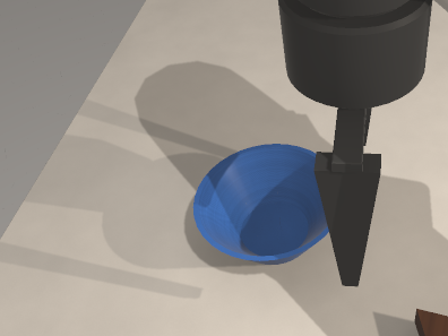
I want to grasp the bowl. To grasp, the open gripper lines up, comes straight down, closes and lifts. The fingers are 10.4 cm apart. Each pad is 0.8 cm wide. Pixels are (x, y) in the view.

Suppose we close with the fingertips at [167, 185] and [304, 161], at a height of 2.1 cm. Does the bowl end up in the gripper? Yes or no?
No
